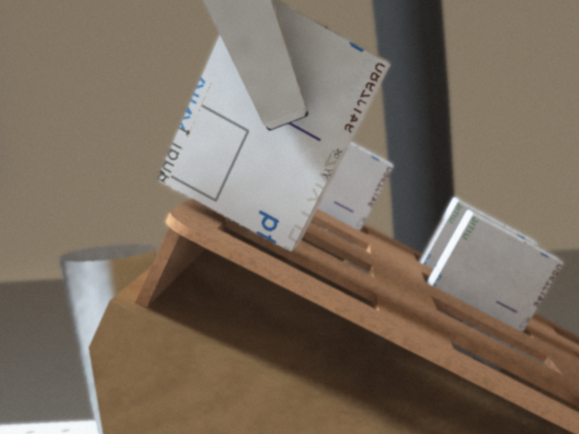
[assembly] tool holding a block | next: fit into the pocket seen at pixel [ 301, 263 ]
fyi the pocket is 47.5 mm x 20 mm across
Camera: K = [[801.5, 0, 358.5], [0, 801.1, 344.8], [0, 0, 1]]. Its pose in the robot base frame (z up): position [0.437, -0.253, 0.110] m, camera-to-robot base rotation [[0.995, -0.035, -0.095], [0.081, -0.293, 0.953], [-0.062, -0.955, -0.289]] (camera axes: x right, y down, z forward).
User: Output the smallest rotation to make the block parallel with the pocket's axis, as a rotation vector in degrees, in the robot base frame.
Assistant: [-3, 0, 2]
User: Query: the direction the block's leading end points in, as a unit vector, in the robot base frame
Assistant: [-0.52, 0.01, -0.85]
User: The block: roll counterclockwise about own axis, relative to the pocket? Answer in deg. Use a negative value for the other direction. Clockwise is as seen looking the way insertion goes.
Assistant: -6
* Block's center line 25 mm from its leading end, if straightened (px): (269, 129)
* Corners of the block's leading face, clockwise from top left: (158, 181), (172, 177), (296, 244), (288, 252)
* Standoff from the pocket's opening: 3 mm
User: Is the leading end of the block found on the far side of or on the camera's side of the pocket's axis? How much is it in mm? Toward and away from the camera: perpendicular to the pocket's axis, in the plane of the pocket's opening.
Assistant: 2 mm to the far side
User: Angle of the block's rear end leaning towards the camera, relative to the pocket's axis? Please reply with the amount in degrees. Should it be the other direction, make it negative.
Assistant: 3
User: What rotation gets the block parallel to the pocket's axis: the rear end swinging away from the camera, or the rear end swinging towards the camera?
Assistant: Away
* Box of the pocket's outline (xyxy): [216, 218, 378, 311]
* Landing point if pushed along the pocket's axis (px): (225, 222)
